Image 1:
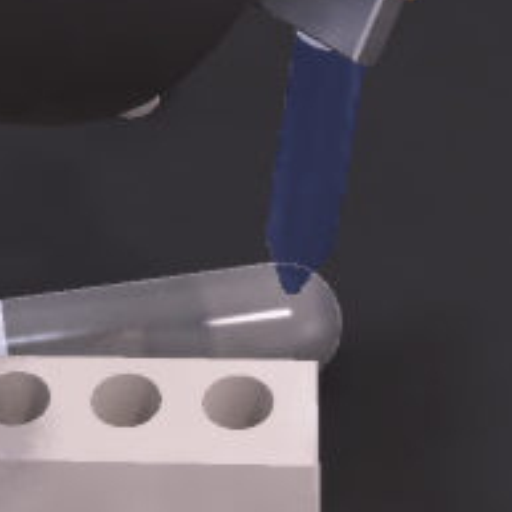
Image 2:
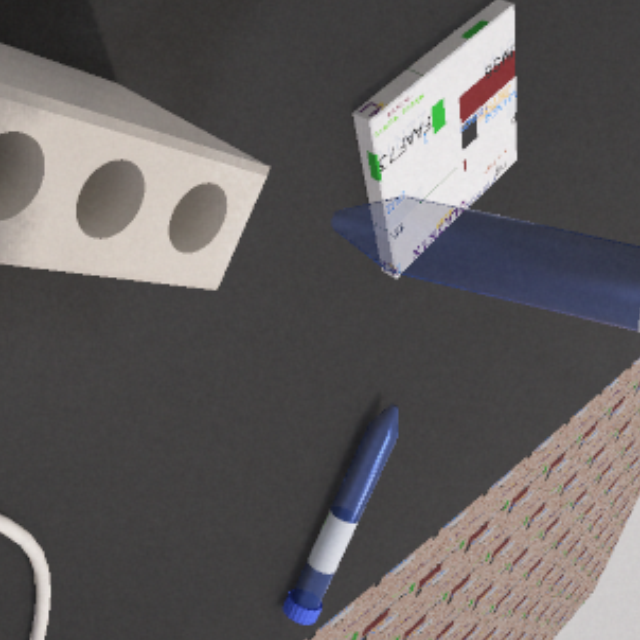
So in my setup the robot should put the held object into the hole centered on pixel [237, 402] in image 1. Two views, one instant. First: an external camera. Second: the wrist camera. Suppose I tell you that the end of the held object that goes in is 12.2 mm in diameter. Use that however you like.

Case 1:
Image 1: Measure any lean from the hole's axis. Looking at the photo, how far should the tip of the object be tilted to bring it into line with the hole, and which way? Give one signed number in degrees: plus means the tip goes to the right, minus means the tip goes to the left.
10°

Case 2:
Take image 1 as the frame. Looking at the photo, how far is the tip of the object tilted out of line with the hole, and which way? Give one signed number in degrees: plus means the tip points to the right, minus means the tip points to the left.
-10°

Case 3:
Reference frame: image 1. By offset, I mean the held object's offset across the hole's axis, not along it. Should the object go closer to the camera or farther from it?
Closer

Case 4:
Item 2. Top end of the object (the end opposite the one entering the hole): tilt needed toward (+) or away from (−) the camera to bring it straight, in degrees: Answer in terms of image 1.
14°

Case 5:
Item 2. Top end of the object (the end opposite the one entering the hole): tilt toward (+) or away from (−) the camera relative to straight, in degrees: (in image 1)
-14°

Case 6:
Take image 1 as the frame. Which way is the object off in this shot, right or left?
It's off to the right.

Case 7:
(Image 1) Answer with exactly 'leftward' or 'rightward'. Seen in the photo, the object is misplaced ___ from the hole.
rightward

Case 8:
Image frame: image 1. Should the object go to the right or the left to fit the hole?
It should go to the left.
